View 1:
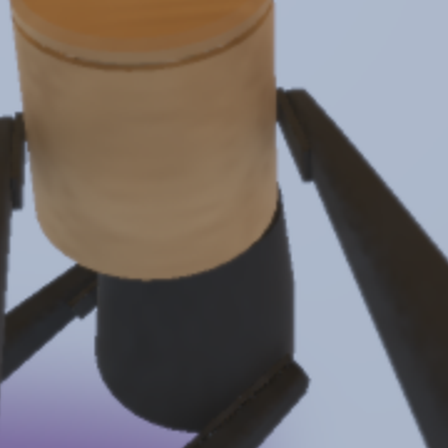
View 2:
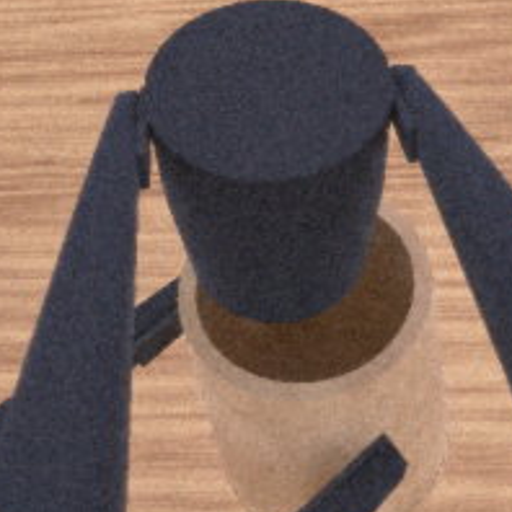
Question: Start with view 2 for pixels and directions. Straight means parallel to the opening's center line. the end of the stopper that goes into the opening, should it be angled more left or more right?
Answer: right
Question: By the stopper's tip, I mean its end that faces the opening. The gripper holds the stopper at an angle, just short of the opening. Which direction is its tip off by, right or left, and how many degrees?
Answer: Left, 5.3 degrees
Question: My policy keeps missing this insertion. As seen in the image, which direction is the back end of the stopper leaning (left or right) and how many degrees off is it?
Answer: Right, 5.3 degrees
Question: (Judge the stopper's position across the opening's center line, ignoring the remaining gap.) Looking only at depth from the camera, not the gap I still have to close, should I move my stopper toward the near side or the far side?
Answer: Toward the near side.
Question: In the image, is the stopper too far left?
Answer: Yes
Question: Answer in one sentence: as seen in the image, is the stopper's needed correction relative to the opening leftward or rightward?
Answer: Its needed correction is rightward.
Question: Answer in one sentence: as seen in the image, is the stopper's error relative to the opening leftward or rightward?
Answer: Its error is leftward.
